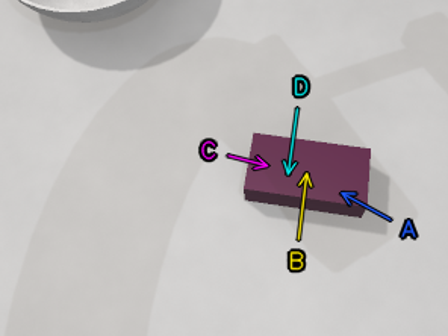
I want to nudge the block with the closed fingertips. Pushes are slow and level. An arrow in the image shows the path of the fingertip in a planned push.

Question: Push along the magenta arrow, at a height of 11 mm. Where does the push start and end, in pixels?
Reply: From [228, 155] to [267, 165]

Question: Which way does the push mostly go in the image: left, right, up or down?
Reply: right

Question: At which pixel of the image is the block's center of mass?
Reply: [306, 174]

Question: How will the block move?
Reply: It slides along with almost no turn.
